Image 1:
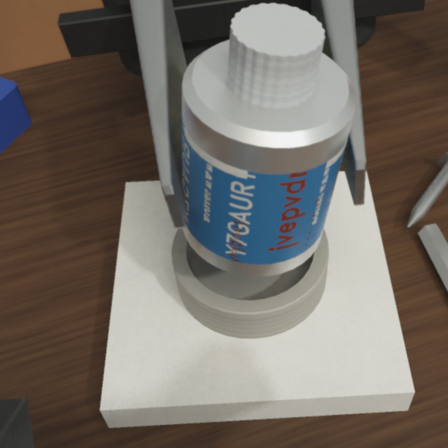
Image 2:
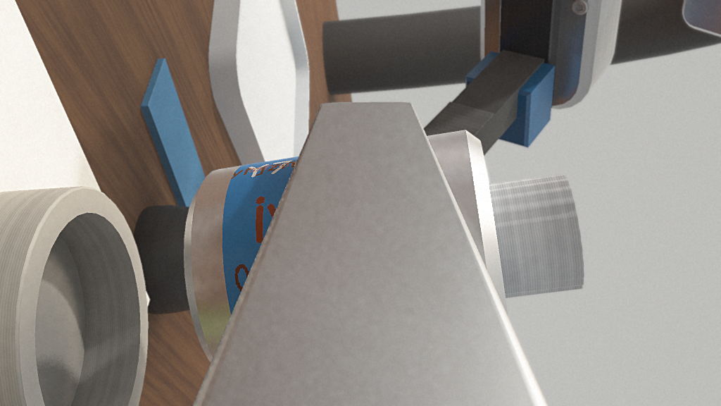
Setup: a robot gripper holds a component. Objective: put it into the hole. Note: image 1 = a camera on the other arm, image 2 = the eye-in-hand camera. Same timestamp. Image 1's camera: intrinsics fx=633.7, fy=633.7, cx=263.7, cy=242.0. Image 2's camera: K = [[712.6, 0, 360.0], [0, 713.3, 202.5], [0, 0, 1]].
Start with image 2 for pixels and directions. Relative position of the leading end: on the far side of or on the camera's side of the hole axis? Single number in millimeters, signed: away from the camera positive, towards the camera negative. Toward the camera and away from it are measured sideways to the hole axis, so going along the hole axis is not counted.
5.1

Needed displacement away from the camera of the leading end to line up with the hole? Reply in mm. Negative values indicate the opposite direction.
-5.1

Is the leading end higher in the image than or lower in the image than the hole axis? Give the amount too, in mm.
higher, 7.1 mm

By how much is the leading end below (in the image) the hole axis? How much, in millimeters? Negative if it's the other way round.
-7.1

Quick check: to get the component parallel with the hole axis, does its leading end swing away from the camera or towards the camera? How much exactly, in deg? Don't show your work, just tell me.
towards, 6°

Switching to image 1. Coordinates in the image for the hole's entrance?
(250, 246)

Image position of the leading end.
(252, 224)

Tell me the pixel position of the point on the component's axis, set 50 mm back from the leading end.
(273, 62)

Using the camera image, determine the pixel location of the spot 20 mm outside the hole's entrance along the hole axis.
(247, 200)

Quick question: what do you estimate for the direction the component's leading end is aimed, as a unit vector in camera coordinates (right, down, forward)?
[-0.10, 0.63, 0.77]

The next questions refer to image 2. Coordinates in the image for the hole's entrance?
(96, 328)

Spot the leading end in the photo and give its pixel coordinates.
(224, 277)

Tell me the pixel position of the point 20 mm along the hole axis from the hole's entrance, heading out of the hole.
(216, 322)

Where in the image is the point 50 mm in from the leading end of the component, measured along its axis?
(522, 237)

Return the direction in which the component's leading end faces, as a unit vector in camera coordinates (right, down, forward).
[-0.98, 0.14, 0.15]

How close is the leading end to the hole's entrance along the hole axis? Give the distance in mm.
20.1 mm

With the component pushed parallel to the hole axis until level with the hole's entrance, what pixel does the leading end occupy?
(108, 284)

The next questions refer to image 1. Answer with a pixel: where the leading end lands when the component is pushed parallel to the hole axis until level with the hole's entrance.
(254, 270)

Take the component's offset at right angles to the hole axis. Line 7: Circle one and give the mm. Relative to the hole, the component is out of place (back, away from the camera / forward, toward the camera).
Forward, toward the camera, 8.7 mm
